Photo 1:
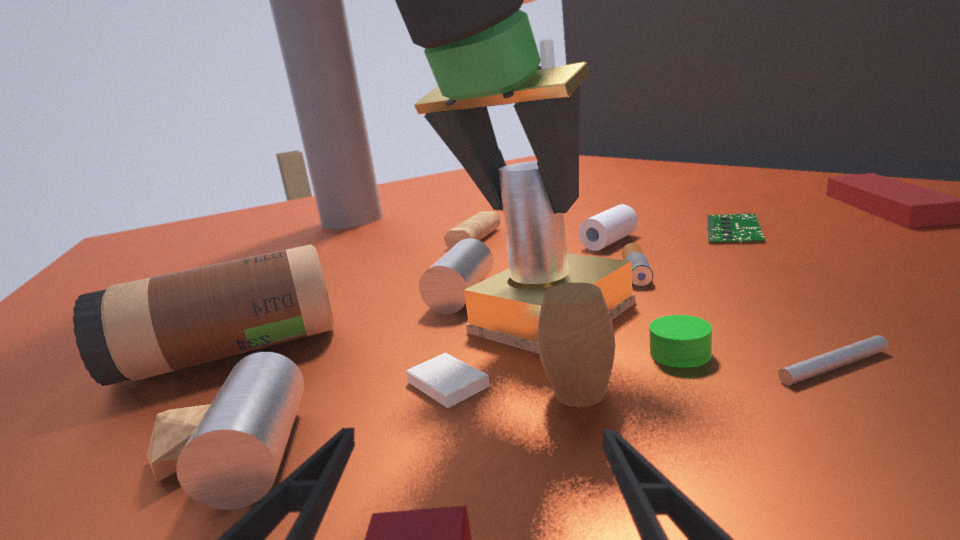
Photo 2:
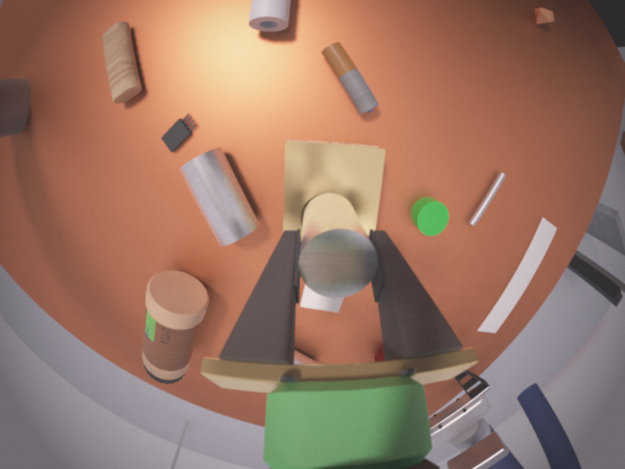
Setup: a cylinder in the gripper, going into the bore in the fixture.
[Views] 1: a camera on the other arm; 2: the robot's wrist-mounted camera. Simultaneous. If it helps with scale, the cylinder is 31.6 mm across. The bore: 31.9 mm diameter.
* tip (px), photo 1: (539, 273)
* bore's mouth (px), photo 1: (536, 278)
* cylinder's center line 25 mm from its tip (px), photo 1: (535, 229)
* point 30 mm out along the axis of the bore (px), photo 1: (530, 225)
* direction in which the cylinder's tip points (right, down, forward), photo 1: [0.13, 0.94, 0.31]
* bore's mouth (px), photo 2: (326, 218)
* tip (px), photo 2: (329, 218)
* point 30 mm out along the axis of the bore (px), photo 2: (329, 237)
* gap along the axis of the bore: 0.28 cm
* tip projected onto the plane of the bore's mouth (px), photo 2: (329, 216)
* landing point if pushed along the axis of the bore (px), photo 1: (540, 278)
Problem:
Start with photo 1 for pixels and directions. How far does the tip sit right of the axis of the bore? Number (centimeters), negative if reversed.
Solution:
0.22
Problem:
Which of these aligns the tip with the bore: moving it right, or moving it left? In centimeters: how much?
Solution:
0.22 cm left
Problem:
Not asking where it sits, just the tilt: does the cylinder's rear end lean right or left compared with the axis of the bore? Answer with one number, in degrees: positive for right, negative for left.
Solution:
0.0
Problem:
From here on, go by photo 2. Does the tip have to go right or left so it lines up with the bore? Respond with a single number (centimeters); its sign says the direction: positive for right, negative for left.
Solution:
-0.20
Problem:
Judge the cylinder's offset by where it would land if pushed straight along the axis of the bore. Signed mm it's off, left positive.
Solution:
-2.0 mm
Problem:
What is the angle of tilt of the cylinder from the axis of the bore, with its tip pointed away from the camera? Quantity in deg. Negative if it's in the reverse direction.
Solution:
0.0
